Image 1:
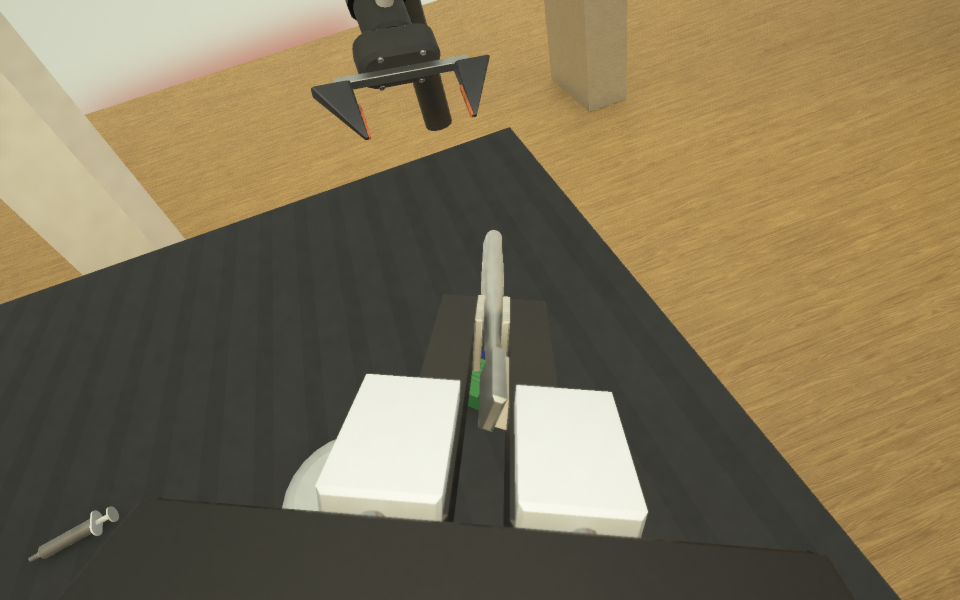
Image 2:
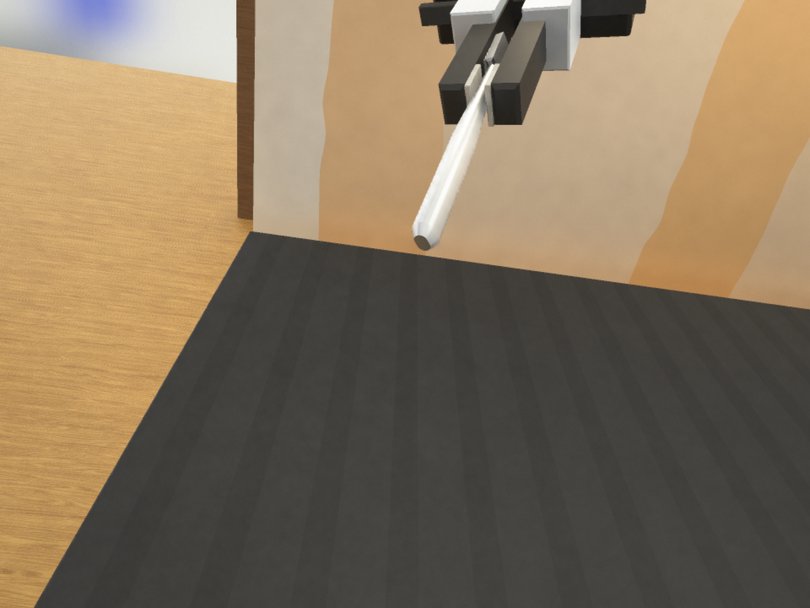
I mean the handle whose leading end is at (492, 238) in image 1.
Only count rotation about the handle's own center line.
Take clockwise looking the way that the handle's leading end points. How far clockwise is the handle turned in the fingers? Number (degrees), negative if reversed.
16
